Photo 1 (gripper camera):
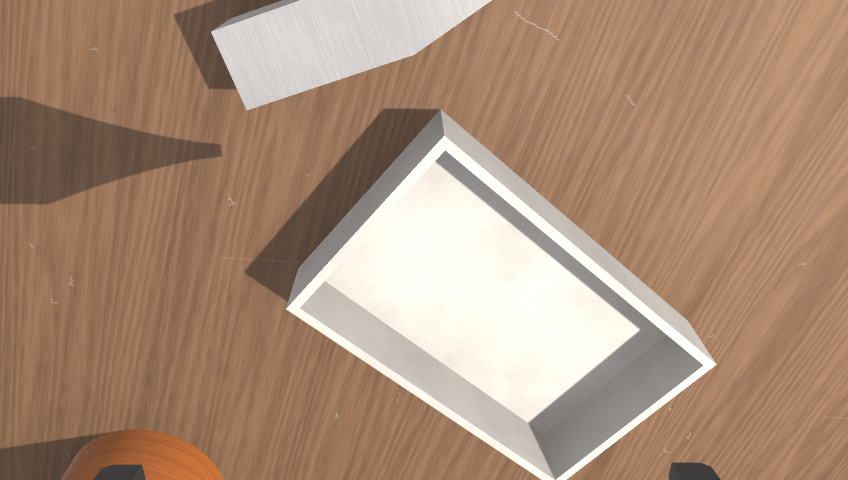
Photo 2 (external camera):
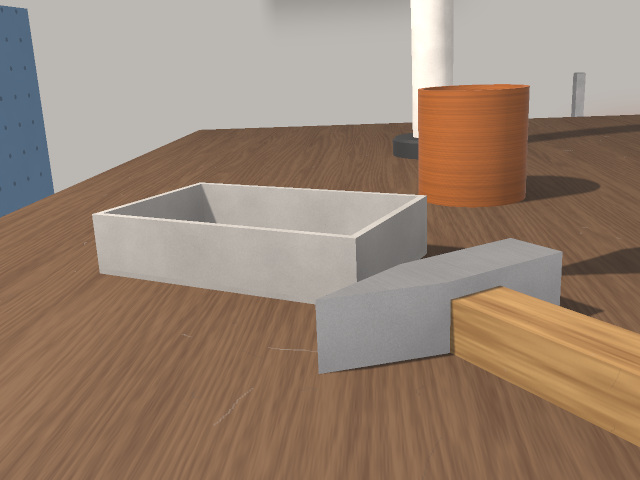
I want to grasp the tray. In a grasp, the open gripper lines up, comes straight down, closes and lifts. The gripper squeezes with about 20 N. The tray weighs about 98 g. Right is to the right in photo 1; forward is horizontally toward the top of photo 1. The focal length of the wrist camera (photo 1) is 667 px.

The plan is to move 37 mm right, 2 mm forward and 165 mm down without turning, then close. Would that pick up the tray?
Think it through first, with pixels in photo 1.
Open fingertips: [384, 150] and [620, 152]
Their height above the table: 12 mm
Way in: clear.
The fingers overlap it by 22 mm from their tips.
They meet a corner or a slope.
That's too steep for friction to hold.
Answer: No
